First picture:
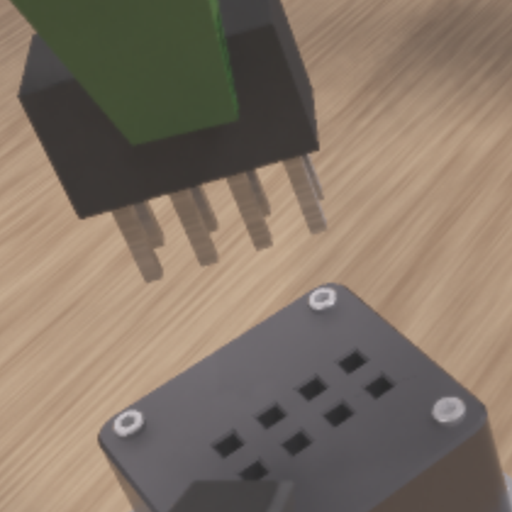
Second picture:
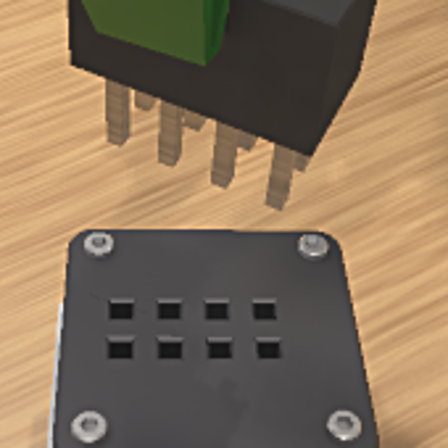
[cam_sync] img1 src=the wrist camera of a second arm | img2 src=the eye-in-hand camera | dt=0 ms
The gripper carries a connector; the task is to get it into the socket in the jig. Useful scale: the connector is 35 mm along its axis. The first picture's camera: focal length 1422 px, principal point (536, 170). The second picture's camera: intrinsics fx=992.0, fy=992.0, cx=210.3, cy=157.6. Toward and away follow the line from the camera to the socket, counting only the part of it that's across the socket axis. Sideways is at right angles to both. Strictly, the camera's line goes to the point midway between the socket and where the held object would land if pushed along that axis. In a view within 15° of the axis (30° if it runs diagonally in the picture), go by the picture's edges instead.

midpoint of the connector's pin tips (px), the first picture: (236, 236)
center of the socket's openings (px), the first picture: (304, 414)
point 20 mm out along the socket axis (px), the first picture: (270, 326)
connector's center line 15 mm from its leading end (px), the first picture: (200, 151)
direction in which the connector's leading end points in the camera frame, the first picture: [0.21, 0.80, 0.56]
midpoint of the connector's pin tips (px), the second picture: (208, 151)
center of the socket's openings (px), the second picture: (194, 328)
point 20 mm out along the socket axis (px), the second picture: (201, 243)
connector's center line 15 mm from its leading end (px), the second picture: (216, 69)
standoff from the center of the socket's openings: 38.4 mm
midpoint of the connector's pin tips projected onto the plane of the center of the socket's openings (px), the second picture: (194, 327)
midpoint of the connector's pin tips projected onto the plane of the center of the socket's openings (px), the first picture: (304, 414)
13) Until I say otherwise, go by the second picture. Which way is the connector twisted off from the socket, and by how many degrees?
Clockwise, 28°
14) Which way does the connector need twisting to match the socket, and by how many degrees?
Counterclockwise, 28°
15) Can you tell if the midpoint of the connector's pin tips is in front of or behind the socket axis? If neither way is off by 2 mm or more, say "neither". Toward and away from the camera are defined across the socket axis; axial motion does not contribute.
neither
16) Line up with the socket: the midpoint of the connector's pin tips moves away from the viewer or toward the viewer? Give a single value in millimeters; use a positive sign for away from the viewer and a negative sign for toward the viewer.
-0.1
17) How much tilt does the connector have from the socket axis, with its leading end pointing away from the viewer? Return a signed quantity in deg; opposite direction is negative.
5
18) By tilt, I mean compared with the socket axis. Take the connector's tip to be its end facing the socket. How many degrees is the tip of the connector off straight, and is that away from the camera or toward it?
5°, away from the camera
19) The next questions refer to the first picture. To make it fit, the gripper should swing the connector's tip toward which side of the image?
Left
